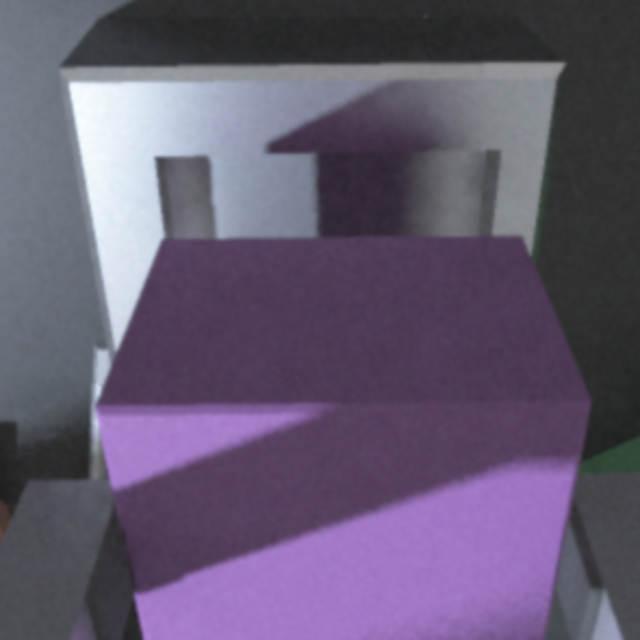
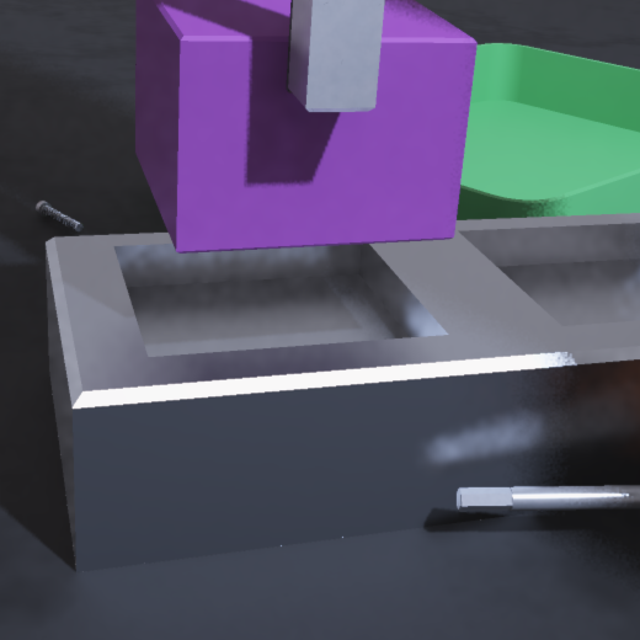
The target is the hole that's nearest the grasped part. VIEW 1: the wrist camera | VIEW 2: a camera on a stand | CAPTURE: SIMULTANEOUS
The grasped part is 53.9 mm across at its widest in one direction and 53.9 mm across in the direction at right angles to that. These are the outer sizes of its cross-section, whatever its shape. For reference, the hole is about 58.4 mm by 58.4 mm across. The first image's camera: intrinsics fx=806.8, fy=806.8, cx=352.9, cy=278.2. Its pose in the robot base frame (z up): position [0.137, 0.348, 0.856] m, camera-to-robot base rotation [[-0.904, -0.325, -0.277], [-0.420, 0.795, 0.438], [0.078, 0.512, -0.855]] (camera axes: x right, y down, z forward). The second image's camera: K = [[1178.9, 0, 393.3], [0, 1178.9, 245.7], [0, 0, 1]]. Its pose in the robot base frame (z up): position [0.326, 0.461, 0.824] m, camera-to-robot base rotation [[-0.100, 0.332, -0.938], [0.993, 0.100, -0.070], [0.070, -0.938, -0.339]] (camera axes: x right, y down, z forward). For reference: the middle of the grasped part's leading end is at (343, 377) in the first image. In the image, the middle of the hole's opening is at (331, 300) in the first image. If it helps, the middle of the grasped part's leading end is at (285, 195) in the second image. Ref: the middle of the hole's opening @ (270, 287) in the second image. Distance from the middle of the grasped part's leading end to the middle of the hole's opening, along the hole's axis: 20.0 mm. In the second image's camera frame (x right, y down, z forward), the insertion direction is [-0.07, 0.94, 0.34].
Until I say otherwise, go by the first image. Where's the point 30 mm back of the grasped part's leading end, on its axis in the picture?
(345, 514)
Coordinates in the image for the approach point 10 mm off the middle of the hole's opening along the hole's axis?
(334, 330)
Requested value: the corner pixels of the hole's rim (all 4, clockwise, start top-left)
(154, 156), (501, 149), (472, 414), (187, 426)
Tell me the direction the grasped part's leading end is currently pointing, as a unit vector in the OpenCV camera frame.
[-0.02, -0.51, 0.86]
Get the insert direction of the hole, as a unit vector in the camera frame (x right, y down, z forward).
[-0.08, -0.51, 0.86]
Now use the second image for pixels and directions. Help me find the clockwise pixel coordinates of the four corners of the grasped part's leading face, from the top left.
(139, 156), (367, 150), (448, 239), (179, 253)
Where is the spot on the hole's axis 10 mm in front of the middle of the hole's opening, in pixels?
(271, 243)
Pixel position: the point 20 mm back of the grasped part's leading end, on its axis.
(290, 102)
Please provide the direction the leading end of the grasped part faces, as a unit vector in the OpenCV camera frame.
[-0.09, 0.92, 0.39]
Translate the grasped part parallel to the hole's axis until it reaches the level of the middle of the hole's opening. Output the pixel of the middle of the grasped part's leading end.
(281, 284)
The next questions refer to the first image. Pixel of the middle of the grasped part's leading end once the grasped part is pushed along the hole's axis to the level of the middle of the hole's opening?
(336, 312)
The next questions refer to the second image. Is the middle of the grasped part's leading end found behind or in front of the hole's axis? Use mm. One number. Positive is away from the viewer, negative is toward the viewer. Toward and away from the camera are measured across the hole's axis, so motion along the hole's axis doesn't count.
+2
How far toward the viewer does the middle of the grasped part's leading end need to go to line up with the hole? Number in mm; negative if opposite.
+2
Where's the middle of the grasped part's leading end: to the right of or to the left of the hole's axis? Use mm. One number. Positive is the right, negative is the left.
+2
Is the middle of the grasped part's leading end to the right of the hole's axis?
yes
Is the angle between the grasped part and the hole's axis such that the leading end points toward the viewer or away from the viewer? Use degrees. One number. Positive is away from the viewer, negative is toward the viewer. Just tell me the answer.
+3.4
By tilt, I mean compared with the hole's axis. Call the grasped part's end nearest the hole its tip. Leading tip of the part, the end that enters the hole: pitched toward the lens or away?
Away
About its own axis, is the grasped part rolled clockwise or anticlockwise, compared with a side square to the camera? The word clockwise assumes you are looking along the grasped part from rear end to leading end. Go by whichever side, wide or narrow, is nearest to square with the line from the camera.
anticlockwise
